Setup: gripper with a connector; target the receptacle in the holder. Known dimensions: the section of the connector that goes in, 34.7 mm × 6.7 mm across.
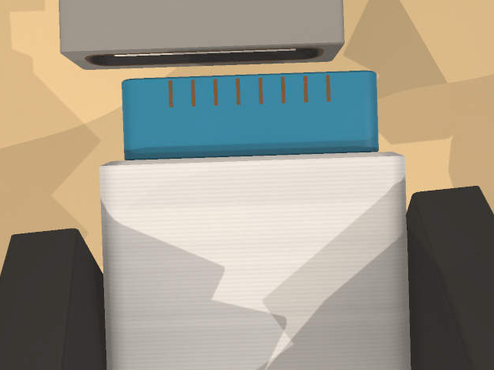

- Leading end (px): (248, 78)
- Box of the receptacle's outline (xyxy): [89, 48, 319, 65]
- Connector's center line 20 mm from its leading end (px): (253, 222)
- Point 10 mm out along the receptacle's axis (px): (207, 122)
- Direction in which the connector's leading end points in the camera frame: [-0.03, -1.00, -0.02]
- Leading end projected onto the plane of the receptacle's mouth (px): (247, 42)
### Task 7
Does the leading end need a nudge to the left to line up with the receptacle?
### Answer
Yes
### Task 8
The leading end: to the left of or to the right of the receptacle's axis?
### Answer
Right
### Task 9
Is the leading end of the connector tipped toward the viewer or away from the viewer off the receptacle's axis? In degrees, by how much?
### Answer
Toward, 2 deg
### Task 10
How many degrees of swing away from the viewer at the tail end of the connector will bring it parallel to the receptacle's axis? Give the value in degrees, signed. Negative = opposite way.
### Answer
-2
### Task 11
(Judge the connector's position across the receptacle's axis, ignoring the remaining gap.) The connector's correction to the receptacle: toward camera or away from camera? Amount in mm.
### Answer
Away from camera, 8 mm.
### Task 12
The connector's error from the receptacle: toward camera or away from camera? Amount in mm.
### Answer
Toward camera, 8 mm.
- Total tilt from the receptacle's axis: 2 deg
